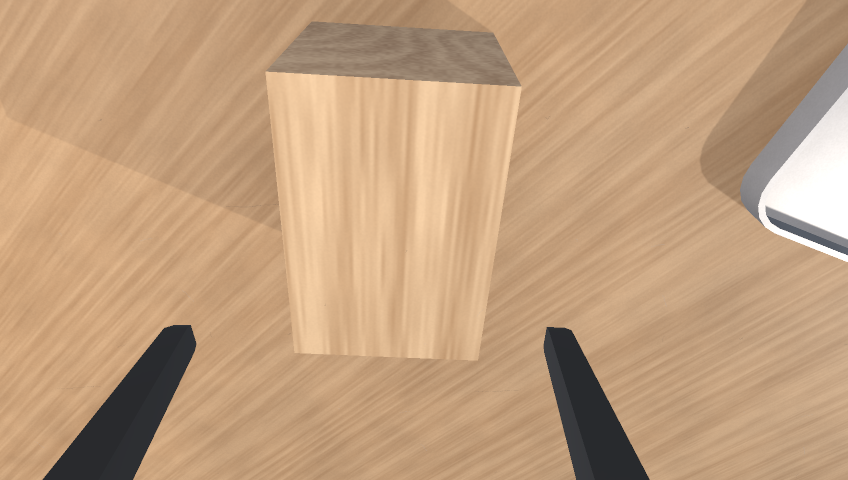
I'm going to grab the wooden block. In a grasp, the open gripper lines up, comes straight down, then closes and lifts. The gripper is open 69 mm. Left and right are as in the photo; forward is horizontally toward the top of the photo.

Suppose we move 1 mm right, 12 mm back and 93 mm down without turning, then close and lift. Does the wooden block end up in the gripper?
Yes.

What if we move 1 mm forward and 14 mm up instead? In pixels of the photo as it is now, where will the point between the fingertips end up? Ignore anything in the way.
[362, 387]

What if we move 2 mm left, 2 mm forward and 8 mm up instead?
[351, 359]

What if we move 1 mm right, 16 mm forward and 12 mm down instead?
[375, 236]

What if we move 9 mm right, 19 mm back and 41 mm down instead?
[418, 284]
